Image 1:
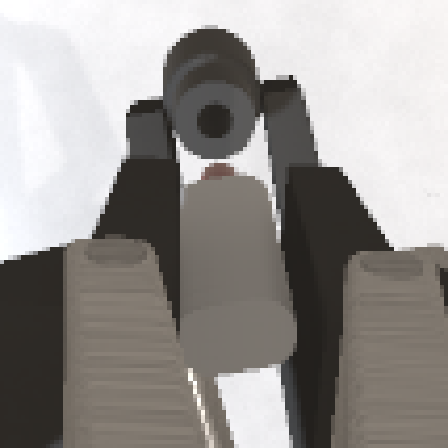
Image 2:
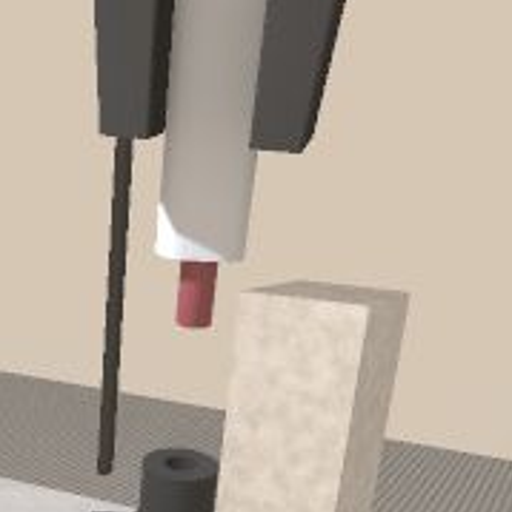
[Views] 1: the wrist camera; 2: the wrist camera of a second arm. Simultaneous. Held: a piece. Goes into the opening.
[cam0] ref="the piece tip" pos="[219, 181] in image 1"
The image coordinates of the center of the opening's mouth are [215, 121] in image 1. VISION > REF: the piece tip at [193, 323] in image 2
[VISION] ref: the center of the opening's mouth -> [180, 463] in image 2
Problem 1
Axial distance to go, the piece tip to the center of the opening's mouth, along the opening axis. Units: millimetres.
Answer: 20.0 mm
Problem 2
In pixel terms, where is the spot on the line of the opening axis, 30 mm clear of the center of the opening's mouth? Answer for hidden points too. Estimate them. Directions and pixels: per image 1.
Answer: [223, 199]
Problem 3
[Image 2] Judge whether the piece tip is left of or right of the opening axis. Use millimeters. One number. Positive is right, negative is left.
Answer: -0.2
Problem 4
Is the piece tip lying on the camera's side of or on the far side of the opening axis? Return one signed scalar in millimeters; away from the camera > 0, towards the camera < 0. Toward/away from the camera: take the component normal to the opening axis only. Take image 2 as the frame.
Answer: -1.3
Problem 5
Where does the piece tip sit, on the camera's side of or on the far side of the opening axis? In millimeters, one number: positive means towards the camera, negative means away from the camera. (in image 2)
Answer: 1.3
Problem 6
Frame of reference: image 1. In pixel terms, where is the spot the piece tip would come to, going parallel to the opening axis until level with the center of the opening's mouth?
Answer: [214, 130]
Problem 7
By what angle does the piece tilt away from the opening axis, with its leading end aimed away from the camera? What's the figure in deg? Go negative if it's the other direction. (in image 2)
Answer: 0
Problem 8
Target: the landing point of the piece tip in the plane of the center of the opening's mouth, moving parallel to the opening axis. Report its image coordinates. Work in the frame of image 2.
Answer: [179, 467]
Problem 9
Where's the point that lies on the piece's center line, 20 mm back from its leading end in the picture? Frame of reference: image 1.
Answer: [226, 245]
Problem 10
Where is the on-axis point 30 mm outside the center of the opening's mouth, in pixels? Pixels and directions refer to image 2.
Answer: [203, 239]
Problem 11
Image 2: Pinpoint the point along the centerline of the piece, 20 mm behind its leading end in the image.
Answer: [210, 151]
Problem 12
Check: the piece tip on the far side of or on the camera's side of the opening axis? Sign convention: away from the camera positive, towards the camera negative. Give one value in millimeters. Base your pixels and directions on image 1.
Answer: 1.3
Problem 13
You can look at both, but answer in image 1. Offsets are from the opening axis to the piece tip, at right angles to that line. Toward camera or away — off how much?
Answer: 1.3 mm away from the camera.
